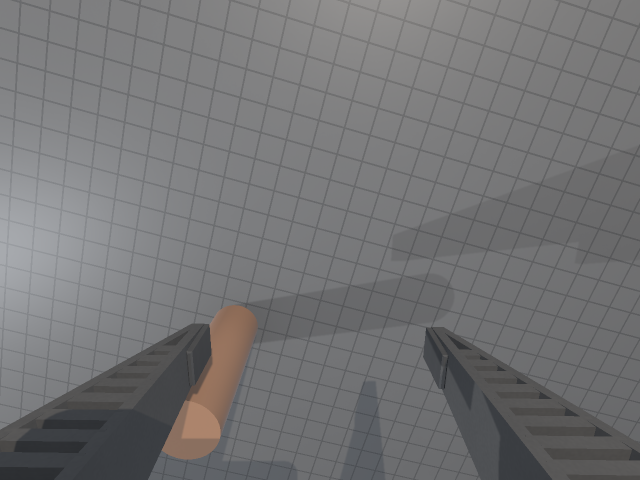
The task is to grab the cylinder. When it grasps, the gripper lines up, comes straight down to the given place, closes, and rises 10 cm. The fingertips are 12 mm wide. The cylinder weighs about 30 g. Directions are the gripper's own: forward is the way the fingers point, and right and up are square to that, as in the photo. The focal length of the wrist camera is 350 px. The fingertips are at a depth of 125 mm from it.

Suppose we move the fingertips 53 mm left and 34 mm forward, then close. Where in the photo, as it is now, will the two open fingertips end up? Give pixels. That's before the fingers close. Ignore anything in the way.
[114, 297] and [283, 300]

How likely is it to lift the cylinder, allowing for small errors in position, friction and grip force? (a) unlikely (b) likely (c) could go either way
a

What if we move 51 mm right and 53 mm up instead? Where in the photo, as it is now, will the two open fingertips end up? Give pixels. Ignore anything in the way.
[359, 191] and [598, 194]

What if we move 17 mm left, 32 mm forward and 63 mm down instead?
[203, 420] and [359, 422]

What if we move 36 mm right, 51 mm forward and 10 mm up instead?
[314, 267] and [468, 270]

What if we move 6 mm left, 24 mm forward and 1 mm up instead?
[212, 306] and [393, 309]

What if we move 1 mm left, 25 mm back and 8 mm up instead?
[180, 359] and [450, 363]

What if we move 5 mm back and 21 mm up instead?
[202, 288] and [434, 291]

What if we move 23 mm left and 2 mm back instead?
[143, 341] and [360, 344]
